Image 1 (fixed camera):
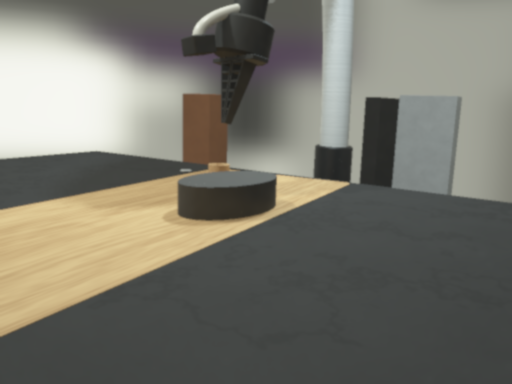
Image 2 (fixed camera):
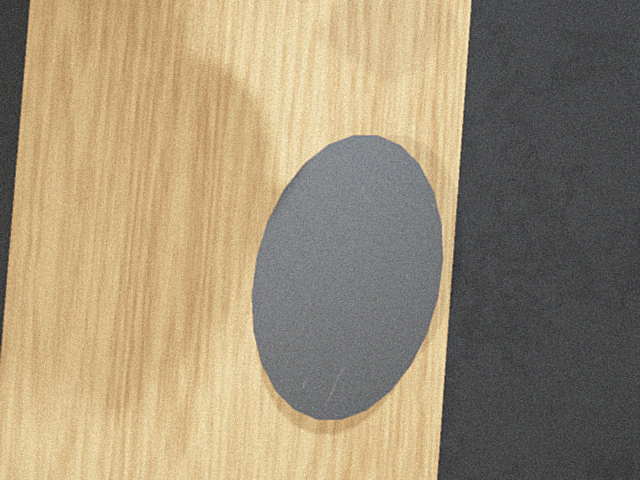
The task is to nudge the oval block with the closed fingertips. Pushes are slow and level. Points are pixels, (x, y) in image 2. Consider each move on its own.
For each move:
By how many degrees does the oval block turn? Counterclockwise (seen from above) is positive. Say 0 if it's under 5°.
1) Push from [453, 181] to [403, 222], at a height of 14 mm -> 0
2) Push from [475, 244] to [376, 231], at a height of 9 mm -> 22
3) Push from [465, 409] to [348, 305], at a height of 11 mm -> -6
